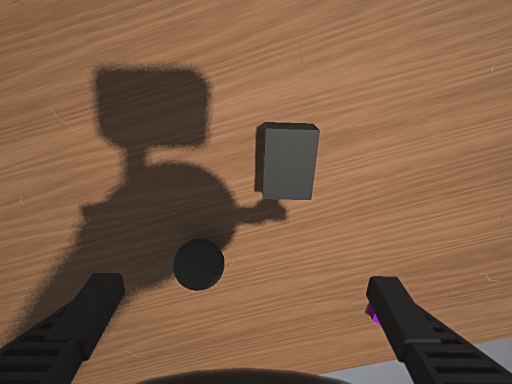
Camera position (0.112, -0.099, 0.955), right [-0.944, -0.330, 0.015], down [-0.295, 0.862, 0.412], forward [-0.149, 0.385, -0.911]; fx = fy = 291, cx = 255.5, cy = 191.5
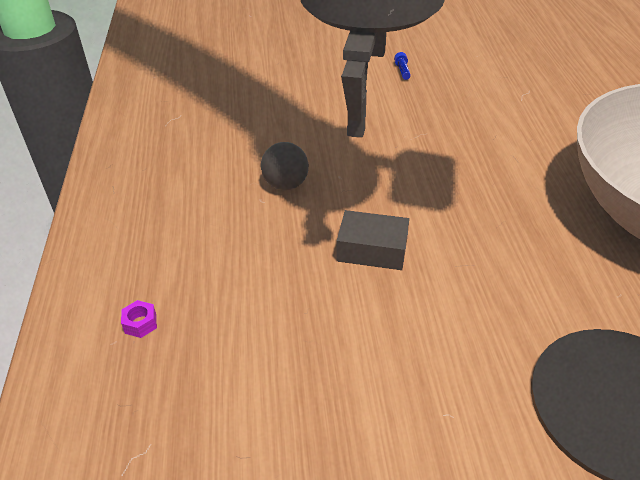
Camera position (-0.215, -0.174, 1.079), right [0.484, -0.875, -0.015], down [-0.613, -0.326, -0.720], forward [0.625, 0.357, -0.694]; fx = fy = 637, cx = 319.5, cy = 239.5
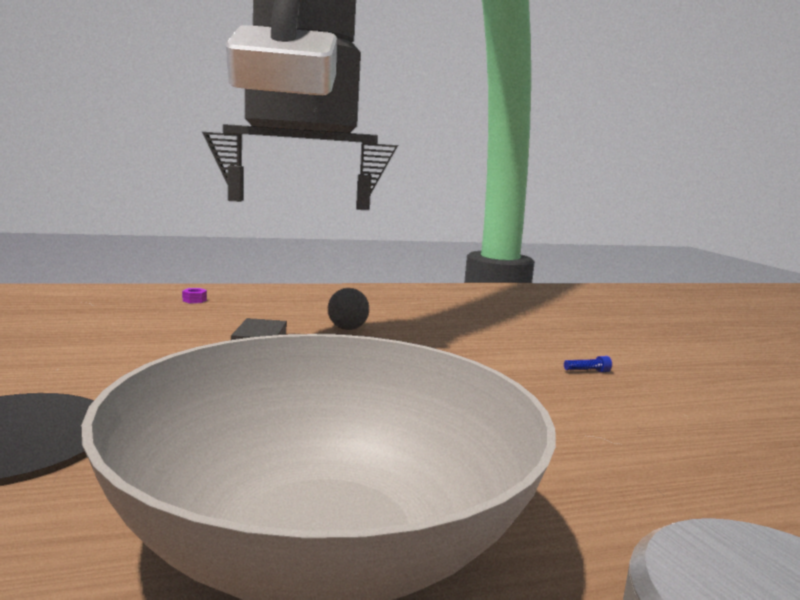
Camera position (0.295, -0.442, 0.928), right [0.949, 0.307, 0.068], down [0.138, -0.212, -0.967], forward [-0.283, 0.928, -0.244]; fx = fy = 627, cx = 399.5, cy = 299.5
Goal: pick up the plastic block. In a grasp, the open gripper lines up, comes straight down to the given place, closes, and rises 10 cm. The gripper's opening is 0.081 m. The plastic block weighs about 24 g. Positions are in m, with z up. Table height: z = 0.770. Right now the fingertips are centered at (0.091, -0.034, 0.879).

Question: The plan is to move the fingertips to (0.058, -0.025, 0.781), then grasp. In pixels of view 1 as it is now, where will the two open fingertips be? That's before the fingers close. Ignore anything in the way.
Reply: (230, 202) and (350, 205)

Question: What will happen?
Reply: The fingers miss it, and close on air.
